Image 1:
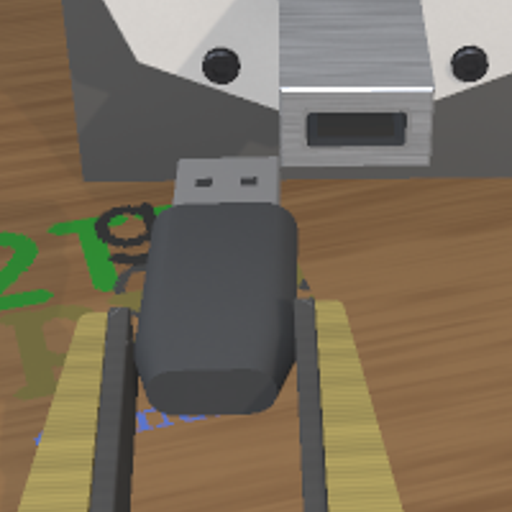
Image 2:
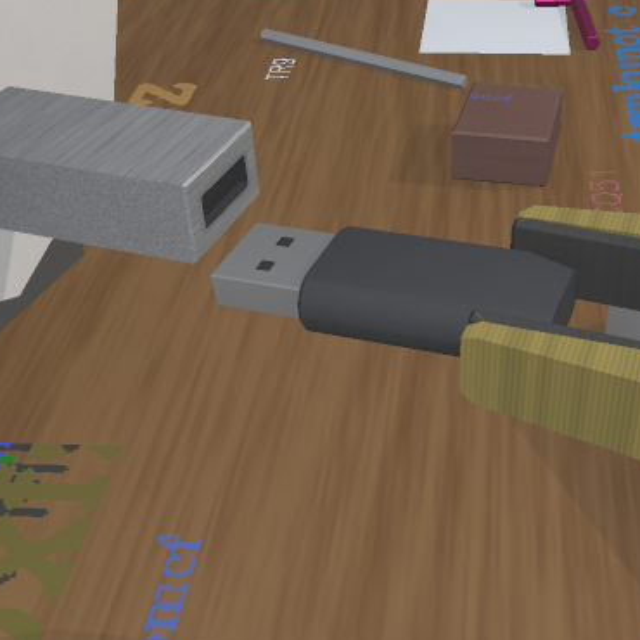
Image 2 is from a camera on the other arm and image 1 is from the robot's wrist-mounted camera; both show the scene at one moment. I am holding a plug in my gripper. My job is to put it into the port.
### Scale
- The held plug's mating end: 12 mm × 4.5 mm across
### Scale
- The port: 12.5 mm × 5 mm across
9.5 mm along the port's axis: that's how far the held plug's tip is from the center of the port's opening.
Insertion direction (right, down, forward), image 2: [-0.95, -0.17, 0.24]
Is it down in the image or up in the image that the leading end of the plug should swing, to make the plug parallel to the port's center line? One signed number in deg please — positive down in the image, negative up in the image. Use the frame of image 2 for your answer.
-1.2
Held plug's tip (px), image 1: [229, 172]
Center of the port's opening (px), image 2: [225, 191]
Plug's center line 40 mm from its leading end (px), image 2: [554, 312]
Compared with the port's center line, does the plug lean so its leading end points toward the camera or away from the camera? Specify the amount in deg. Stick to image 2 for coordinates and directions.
Away, 2.3 degrees
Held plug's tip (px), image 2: [236, 262]
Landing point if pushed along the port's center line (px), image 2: [166, 250]
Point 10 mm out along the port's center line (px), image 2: [293, 202]
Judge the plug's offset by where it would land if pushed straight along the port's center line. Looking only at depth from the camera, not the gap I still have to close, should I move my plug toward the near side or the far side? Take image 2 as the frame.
Toward the far side.
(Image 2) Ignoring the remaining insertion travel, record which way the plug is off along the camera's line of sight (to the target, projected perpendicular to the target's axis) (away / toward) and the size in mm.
Toward, 13.0 mm
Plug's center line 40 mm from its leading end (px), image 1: [212, 386]
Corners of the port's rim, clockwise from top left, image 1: [306, 112], [407, 111], [405, 145], [306, 146]
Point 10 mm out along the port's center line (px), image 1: [360, 174]
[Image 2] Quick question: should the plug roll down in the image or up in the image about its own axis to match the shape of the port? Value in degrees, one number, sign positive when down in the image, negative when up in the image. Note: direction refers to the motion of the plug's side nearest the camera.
-1.9
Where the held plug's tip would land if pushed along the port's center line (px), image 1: [231, 130]
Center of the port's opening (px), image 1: [356, 129]
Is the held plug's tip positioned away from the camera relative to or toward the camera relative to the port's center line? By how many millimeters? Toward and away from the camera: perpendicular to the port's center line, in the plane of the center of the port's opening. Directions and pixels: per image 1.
Toward, 0.2 mm
